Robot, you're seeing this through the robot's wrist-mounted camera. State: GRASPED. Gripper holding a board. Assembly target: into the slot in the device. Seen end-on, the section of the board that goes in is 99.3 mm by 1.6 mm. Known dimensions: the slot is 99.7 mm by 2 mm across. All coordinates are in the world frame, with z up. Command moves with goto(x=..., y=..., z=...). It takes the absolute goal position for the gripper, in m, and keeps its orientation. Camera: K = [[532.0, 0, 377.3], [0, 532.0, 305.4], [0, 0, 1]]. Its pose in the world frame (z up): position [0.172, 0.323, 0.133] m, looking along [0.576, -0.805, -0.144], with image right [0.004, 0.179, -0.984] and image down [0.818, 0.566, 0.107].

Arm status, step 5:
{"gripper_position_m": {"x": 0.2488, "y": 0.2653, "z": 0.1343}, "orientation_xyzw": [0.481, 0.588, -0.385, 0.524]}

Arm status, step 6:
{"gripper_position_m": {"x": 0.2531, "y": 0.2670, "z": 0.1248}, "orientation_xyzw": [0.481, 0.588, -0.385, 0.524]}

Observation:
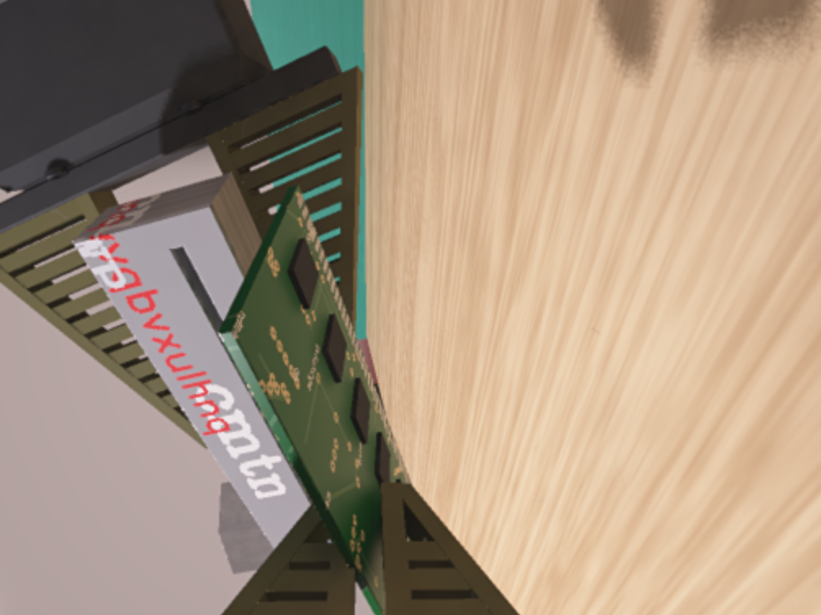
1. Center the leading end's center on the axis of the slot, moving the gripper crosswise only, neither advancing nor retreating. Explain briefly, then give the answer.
Now at {"x": 0.2531, "y": 0.2670, "z": 0.1248}
Move by {"x": 0.0148, "y": -0.0037, "z": 0.0235}
x: 0.2531 + 0.0148 = 0.2679
y: 0.2670 - 0.0037 = 0.2633
z: 0.1248 + 0.0235 = 0.1483
=> goto(x=0.2679, y=0.2633, z=0.1483)

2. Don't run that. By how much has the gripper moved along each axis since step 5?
{"x": 0.0043, "y": 0.0017, "z": -0.0095}

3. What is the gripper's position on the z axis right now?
0.1248 m
